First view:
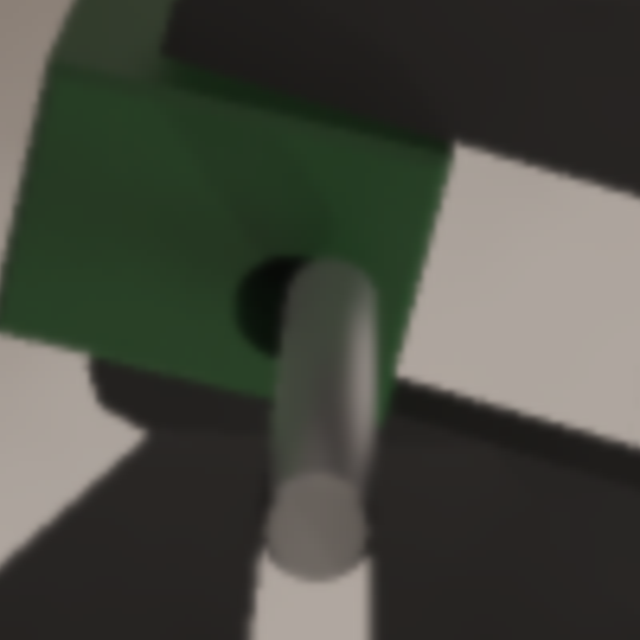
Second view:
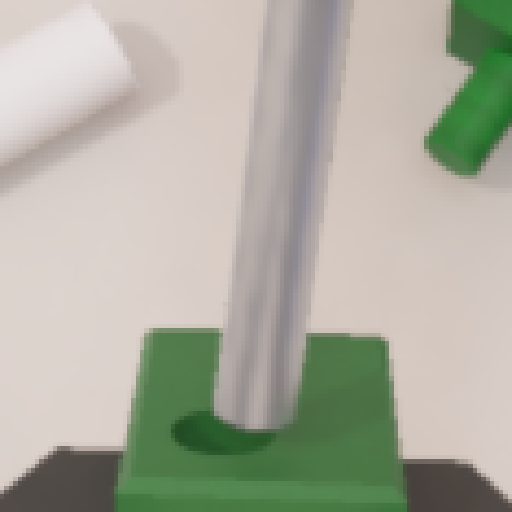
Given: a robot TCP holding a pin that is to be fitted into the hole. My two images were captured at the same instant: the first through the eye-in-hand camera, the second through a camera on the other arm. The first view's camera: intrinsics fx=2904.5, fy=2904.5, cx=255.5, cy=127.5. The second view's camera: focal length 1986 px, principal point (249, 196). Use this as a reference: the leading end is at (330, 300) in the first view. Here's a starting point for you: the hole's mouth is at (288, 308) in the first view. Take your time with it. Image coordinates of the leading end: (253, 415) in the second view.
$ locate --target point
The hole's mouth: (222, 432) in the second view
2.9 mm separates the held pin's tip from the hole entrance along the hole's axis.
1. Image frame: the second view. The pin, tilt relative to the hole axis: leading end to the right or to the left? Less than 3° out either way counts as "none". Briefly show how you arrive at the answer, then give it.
Leading end at (253, 415)
30 mm back along its center line: (302, 51)
If it were straight, that would be at (265, 49)
The difference has a component of 37.6 px to the right
At about 13.46 px/mm, that's 37.6 / 13.46 = 2.8 mm
Its back end leans asin(2.8 / 30) = 5° that way, so its leading end points to the left
So: left
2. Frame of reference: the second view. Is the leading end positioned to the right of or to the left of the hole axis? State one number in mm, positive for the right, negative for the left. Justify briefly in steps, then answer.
Leading end at (253, 415), hole at (222, 432)
Gap along the axis ≈ 2.9 mm
Pushed straight in, it lands at (252, 448)
Its miss has a component of 30.4 px to the right
Scale that way ≈ 12.44 px/mm
Offset = 30.4 / 12.44 = 2.4 mm
So: 2.4
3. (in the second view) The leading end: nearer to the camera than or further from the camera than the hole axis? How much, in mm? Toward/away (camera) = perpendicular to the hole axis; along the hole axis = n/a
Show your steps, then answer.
The second view: leading end at (253, 415), hole at (222, 432)
The first view: leading end at (330, 300), hole at (288, 308)
Let g be the gap along the axis, d the offset away from the second view's camera, and s the offset to the right in the second view
s ≈ 2.4 mm
In the second view it looks 1.4 mm out along the axis: 0.9 g + 0.44 d = 1.4
In the first view it looks 3.1 mm across the axis (right is positive): -0.99 d + 0.11 s = 3.1
Solving: g = 3.0 mm, d = -2.9 mm
So: 2.9 mm nearer
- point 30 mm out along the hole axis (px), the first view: (269, 467)
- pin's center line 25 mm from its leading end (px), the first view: (324, 398)
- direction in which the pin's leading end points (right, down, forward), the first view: [0.04, -0.20, 0.98]
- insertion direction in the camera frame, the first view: [0.05, -0.29, 0.96]
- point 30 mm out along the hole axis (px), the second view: (231, 76)
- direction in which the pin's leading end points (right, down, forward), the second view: [-0.12, 0.94, 0.32]
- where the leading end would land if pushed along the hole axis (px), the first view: (332, 286)
